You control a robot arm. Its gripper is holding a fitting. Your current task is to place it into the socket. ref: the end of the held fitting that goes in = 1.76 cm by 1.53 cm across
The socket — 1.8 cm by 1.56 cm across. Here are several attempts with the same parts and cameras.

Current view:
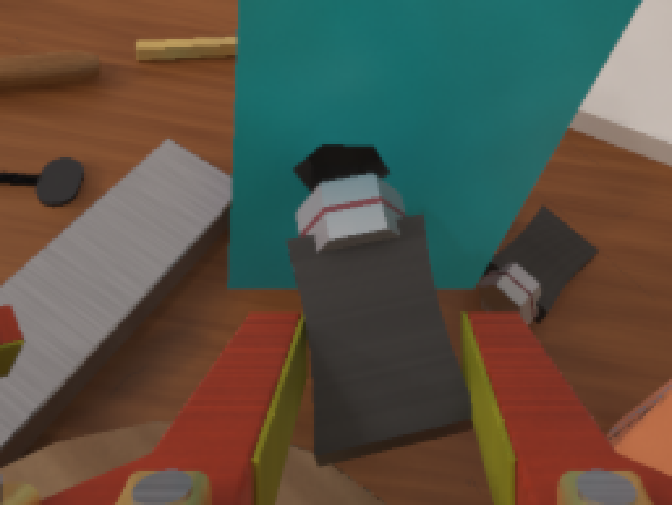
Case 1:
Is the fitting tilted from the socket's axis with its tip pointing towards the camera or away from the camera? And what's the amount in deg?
towards, 5.0°

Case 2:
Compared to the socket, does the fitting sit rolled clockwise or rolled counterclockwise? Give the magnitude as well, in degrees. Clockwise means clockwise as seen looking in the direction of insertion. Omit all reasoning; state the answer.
counterclockwise, 10.3°

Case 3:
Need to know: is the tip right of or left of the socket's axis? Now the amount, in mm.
right, 0.8 mm
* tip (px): (348, 199)
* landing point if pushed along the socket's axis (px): (345, 156)
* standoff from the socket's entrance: 9.1 mm

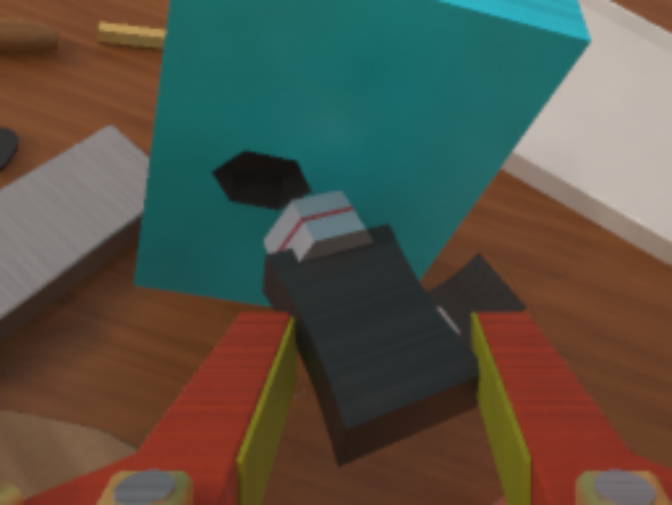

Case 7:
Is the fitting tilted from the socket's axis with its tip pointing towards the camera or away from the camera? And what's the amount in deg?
away, 13.8°

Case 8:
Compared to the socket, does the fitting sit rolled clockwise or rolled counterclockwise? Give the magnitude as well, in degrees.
counterclockwise, 5.8°

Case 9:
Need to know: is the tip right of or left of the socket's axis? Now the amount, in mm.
right, 9.5 mm
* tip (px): (311, 227)
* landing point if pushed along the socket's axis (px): (314, 192)
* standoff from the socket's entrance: 7.2 mm

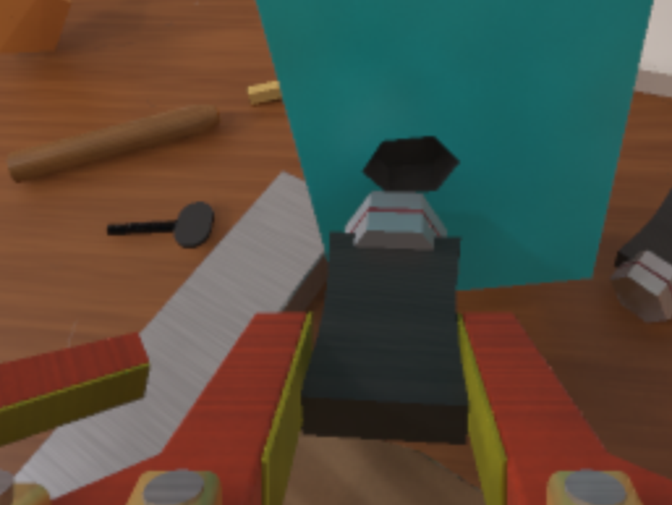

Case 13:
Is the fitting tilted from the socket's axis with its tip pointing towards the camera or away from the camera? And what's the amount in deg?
away, 13.1°

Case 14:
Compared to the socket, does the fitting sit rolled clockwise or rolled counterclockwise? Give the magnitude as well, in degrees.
clockwise, 5.3°

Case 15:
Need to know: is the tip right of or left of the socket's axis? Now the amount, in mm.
left, 3.5 mm
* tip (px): (396, 224)
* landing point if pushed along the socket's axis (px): (393, 185)
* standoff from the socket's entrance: 8.5 mm

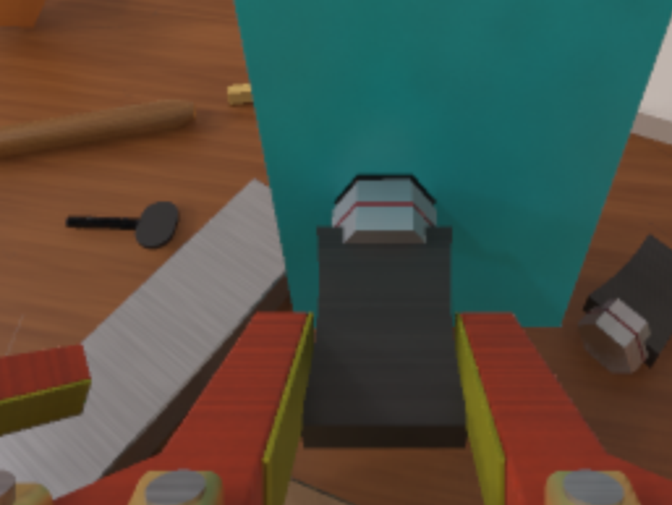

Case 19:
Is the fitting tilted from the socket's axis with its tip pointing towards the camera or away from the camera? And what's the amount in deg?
0.0°

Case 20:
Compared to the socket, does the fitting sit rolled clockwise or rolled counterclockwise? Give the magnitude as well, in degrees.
0.0°

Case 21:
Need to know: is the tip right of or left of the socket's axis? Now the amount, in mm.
0.0 mm
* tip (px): (384, 206)
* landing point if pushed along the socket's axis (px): (384, 201)
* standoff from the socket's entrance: 0.9 mm

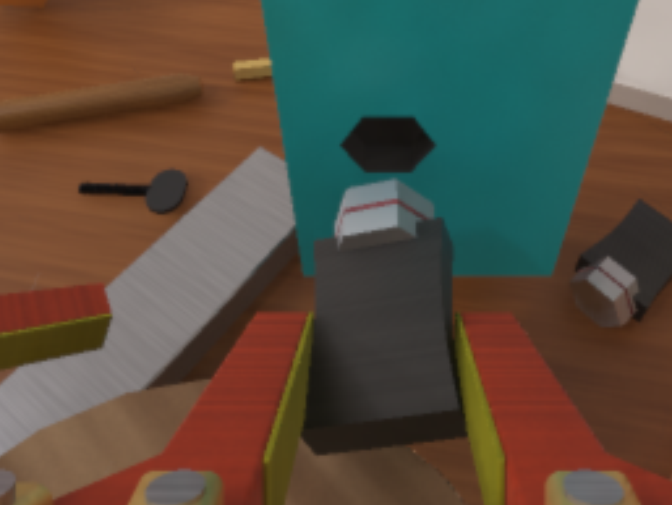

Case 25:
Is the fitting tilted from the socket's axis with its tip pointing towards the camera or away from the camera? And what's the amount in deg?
away, 3.3°

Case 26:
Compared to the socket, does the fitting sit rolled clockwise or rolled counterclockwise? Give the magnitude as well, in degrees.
counterclockwise, 16.2°

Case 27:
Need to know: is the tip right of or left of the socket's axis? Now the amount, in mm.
left, 0.8 mm
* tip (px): (383, 210)
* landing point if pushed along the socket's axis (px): (383, 153)
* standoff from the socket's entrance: 13.0 mm

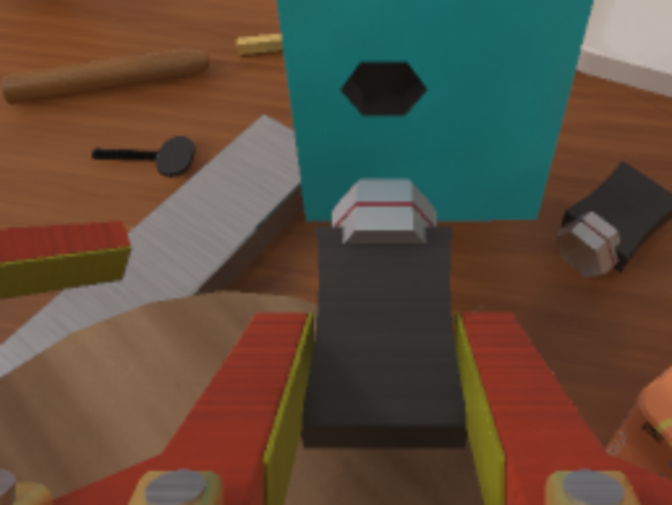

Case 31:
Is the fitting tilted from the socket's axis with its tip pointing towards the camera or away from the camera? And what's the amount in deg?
0.0°

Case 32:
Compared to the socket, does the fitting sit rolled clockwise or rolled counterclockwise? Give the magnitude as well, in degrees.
0.0°

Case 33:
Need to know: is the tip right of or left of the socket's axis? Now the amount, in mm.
0.0 mm
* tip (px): (384, 206)
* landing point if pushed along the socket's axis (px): (384, 89)
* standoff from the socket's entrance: 28.9 mm
